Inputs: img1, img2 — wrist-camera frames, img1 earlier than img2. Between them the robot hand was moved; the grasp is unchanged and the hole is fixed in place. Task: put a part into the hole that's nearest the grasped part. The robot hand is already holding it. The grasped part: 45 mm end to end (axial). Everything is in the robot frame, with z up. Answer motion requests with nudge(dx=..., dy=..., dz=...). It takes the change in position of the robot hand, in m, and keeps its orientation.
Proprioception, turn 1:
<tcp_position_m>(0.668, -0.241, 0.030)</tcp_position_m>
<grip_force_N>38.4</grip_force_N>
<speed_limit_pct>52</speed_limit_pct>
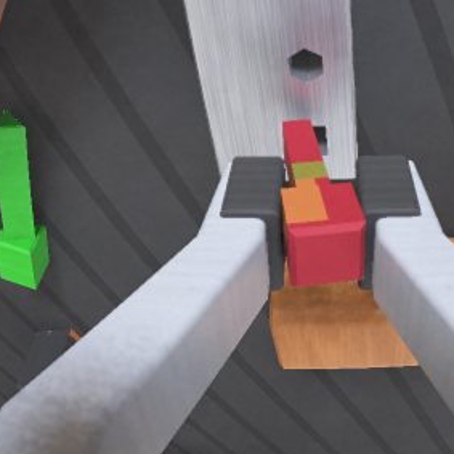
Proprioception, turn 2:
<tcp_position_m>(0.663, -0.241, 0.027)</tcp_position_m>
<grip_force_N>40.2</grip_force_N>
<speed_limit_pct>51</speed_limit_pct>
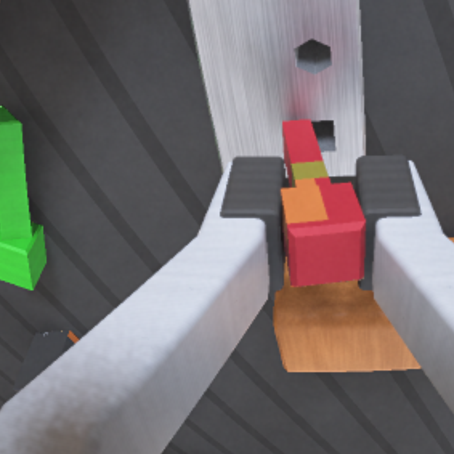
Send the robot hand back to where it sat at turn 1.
nudge(dx=0.005, dy=0.000, dz=0.003)

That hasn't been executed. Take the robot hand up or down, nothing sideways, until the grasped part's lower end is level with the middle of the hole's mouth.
nudge(dx=0.000, dy=0.000, dz=-0.001)

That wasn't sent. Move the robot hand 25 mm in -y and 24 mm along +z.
nudge(dx=0.000, dy=-0.025, dz=0.024)
